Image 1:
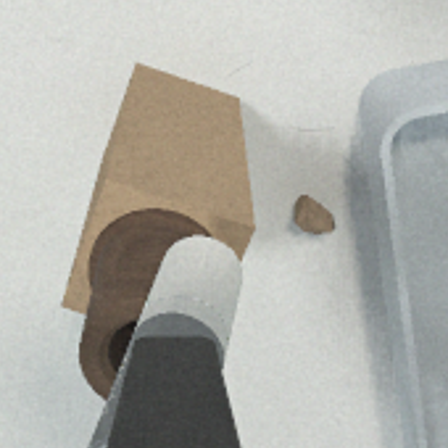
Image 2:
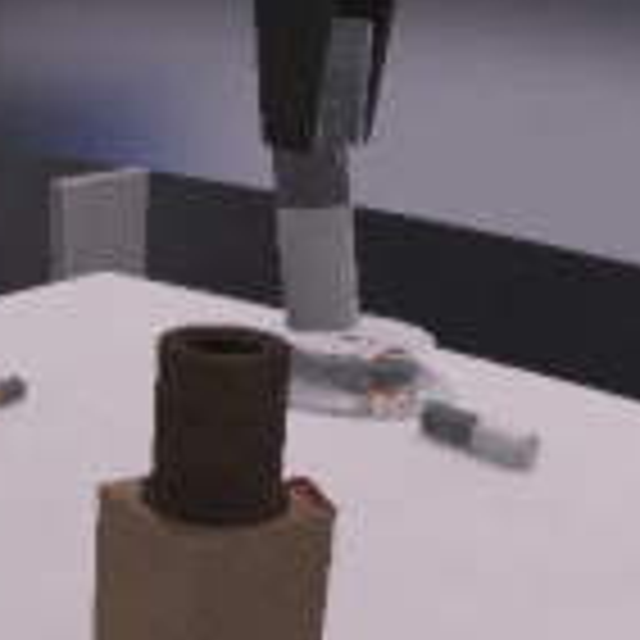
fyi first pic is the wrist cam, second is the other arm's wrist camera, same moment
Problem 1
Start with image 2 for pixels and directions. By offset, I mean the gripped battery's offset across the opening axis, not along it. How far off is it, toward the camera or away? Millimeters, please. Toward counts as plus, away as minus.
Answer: -11 mm

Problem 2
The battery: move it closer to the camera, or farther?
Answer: Closer

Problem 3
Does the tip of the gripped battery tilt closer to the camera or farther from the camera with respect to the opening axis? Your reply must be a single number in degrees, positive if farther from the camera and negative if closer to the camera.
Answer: -5

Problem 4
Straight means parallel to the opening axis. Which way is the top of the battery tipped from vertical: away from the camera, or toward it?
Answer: away

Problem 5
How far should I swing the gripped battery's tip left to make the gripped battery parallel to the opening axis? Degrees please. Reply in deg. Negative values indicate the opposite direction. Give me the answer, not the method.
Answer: 8
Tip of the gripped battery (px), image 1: (202, 271)
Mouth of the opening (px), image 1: (146, 358)
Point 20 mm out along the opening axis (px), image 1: (139, 434)
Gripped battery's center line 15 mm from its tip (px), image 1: (187, 319)
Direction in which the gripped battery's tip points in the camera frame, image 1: [0.21, -0.33, 0.92]
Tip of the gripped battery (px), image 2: (322, 327)
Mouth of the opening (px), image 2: (224, 341)
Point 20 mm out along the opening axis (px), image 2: (229, 237)
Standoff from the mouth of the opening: 1 mm
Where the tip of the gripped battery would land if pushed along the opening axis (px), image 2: (322, 333)
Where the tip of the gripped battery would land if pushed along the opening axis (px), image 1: (202, 267)

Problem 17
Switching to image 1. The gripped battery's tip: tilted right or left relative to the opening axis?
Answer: Right

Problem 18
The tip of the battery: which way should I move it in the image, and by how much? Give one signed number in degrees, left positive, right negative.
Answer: 9°

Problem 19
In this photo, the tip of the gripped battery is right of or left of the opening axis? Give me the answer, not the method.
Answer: Right

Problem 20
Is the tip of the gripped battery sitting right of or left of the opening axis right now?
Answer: Right
